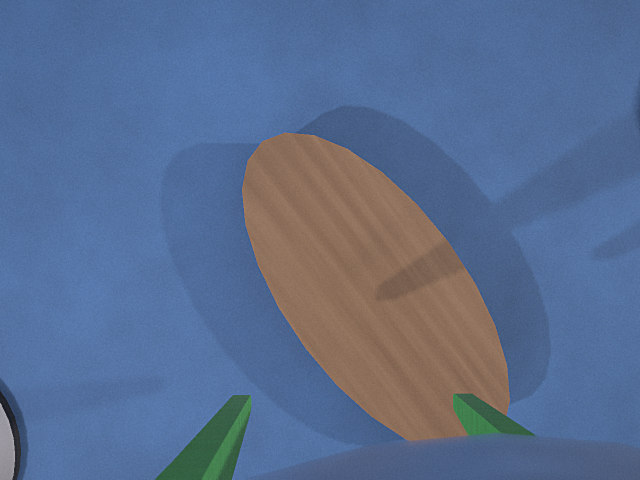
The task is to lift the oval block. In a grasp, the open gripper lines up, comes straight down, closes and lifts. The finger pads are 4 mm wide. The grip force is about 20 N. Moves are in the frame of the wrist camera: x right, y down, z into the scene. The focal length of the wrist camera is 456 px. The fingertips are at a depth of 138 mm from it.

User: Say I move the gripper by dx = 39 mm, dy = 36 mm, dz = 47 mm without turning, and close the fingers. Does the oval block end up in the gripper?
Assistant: No.

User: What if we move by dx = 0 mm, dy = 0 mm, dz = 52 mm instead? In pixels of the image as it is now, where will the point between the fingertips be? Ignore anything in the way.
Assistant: (343, 357)

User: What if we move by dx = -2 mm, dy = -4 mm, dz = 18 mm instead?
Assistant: (341, 370)

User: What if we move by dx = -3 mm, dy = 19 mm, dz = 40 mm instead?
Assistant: (338, 414)
